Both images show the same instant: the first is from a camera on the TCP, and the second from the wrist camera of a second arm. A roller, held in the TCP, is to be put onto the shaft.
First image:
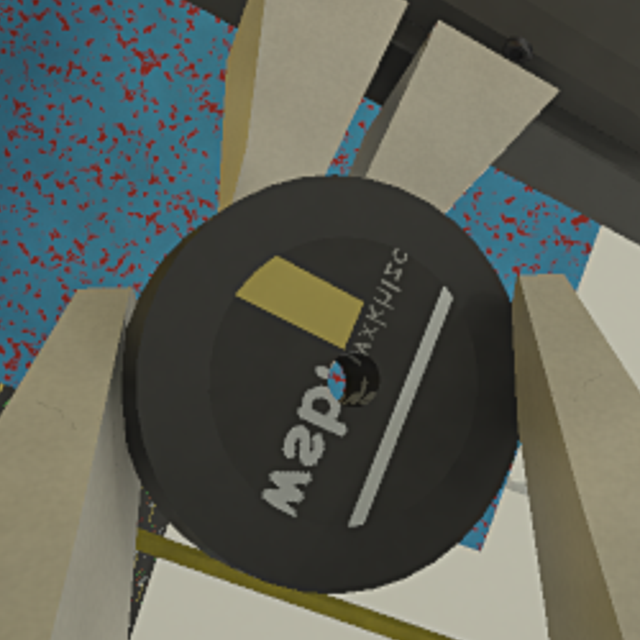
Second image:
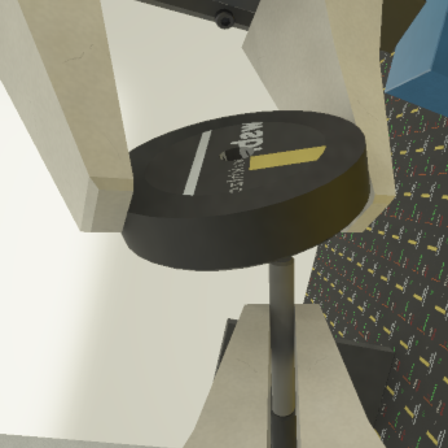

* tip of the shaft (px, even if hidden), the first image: (247, 399)
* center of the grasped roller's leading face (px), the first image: (320, 382)
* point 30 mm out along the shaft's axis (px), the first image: (278, 395)
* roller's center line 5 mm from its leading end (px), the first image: (337, 380)
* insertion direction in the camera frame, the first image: [-0.35, 0.11, 0.93]
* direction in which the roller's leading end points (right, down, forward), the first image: [-0.54, 0.11, 0.83]
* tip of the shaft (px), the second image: (281, 257)
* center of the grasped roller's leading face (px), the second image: (250, 203)
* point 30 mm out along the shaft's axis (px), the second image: (279, 103)
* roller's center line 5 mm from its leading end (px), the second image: (243, 178)
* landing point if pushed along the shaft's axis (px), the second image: (253, 267)
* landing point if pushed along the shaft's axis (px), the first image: (303, 385)
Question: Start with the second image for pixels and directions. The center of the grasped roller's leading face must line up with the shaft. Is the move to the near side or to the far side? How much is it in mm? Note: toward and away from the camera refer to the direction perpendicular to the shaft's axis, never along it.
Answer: far side, 4.2 mm
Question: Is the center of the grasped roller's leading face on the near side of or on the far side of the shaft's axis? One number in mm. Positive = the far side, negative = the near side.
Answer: -4.2
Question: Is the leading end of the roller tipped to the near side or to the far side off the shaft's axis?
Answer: far side
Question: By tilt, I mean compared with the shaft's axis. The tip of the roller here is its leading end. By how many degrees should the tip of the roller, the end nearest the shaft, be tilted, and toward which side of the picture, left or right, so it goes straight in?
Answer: 11° to the left
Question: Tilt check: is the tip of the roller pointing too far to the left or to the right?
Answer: right
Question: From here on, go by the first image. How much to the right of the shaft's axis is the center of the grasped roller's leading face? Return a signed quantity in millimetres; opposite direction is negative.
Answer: 6.8
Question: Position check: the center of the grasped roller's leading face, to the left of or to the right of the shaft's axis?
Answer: right
